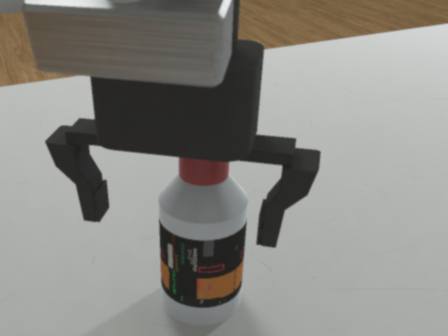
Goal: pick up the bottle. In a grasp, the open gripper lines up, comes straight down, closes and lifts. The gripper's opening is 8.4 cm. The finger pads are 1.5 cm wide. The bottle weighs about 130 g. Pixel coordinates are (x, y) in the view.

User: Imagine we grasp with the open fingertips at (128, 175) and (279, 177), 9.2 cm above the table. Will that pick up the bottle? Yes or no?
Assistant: Yes
